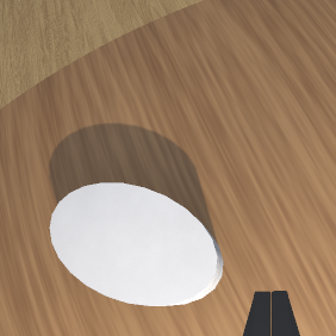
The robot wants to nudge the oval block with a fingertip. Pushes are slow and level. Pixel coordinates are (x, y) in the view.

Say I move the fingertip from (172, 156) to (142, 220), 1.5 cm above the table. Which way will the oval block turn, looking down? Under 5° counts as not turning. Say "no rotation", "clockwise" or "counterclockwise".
no rotation
